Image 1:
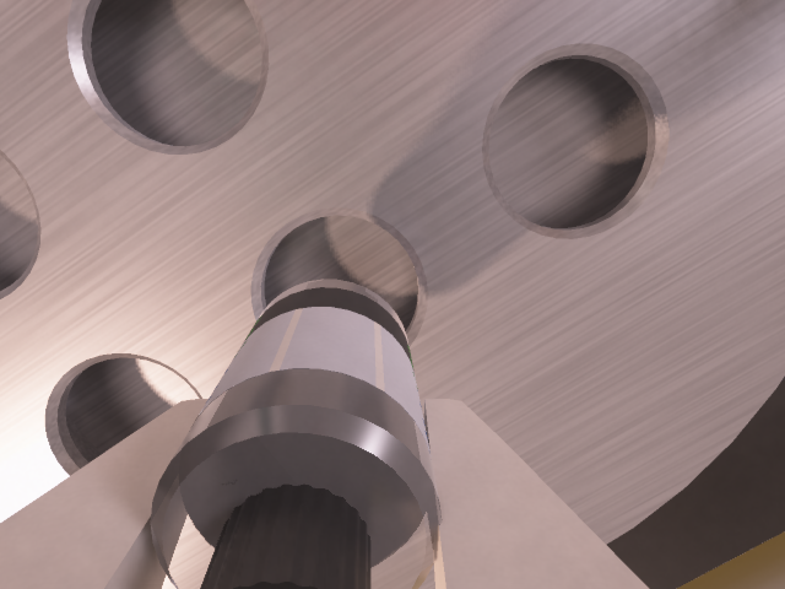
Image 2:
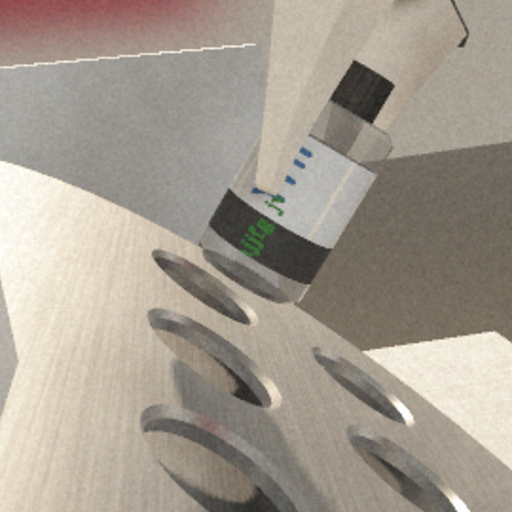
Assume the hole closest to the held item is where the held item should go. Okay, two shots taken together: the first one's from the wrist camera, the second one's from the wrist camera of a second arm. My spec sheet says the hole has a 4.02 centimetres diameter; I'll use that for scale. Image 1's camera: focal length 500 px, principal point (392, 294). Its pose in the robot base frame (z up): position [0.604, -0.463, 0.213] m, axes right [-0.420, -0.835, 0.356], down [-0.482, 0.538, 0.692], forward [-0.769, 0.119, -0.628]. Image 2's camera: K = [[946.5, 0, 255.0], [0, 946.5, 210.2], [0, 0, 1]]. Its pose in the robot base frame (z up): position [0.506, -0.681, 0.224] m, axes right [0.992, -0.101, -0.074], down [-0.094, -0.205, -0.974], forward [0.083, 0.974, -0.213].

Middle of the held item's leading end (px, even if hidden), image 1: (331, 351)
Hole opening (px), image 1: (339, 297)
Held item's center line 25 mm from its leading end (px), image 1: (319, 413)
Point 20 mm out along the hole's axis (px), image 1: (332, 319)
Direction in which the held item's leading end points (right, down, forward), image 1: [-0.05, -0.29, 0.95]
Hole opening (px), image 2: (215, 356)
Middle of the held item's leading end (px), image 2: (245, 276)
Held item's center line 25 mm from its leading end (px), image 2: (292, 198)
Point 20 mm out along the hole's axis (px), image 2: (256, 297)
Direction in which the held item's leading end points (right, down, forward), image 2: [-0.51, 0.85, 0.12]
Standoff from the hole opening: 22.5 mm
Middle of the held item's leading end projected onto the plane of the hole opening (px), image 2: (199, 343)
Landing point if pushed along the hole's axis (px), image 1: (339, 320)
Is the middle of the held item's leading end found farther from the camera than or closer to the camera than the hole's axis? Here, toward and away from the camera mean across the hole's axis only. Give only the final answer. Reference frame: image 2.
Farther
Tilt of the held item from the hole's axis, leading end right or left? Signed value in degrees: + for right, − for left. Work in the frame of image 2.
4
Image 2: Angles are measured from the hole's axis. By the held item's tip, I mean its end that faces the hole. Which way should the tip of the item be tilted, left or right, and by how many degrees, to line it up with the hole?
Left, 4 degrees
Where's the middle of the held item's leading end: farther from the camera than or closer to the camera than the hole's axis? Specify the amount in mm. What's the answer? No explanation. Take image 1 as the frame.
5.8 mm farther
